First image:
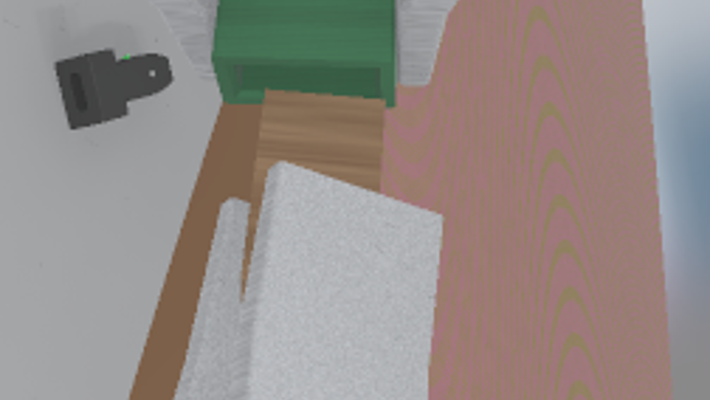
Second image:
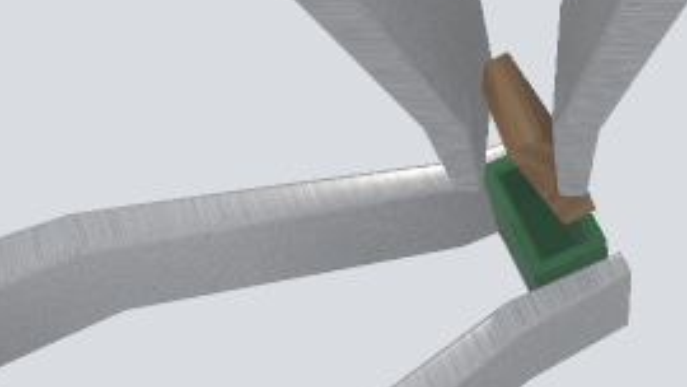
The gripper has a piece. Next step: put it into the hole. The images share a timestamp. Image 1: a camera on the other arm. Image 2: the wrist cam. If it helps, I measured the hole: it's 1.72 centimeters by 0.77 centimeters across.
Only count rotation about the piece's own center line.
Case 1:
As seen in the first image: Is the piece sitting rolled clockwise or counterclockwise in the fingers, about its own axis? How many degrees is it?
24.4 degrees counterclockwise
